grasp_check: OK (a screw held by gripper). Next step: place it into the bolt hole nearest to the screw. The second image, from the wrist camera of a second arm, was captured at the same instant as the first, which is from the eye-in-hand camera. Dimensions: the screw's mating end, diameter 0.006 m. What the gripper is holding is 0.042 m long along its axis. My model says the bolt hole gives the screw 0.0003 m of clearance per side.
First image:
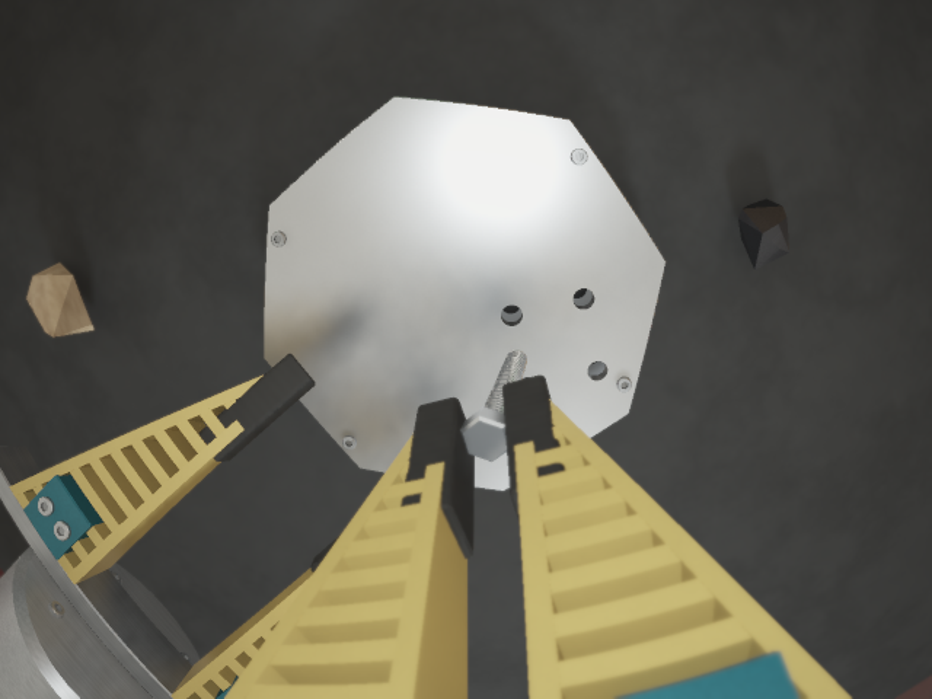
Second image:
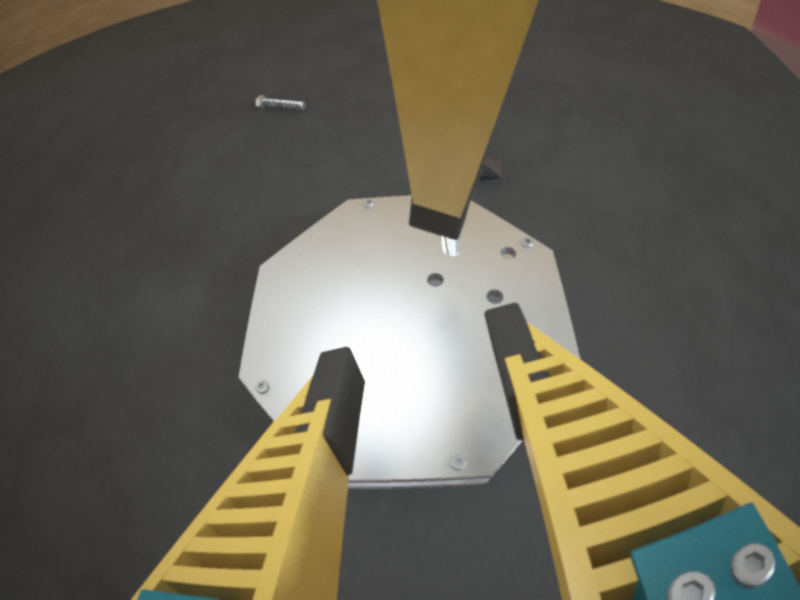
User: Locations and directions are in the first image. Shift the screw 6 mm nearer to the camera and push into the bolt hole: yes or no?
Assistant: No. Tilt the screw's tail end 10.2° to the right, pivoting on its leading end. Then make that move, and guide it straight in.
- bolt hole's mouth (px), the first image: (511,315)
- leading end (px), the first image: (516,359)
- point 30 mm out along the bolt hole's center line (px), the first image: (514,347)
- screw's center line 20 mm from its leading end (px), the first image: (504,391)
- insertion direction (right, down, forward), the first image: [0.06, -0.32, 0.94]
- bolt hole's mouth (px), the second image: (435,279)
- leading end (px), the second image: (452,249)
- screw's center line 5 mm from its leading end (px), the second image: (451,242)
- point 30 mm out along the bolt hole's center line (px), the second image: (434,227)
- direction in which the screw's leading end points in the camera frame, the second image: [0.12, 0.40, 0.91]
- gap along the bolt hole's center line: 21 mm
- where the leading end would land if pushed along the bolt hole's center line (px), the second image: (450,285)
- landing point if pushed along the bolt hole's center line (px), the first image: (514,335)
